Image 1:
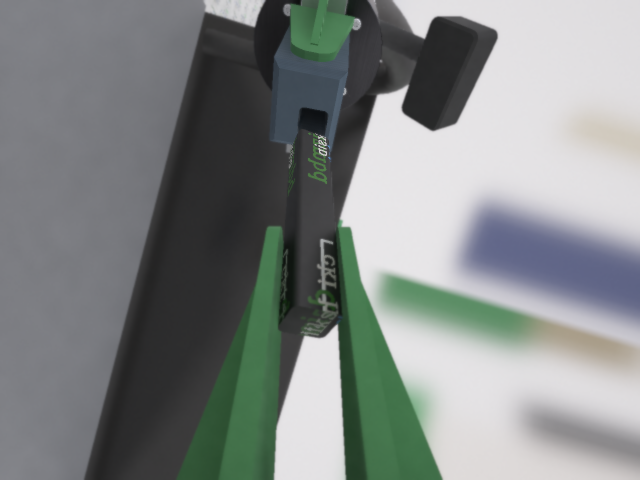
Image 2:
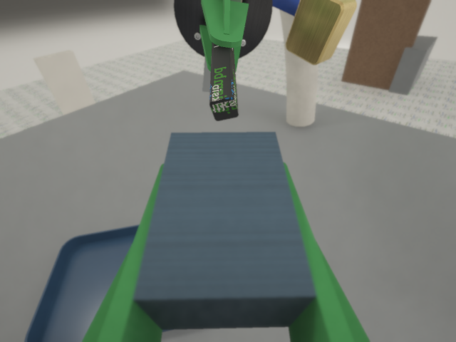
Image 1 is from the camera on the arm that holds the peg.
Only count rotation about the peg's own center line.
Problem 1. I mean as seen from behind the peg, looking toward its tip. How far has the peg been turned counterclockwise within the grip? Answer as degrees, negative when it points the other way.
-22
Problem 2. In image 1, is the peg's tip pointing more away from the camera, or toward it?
away
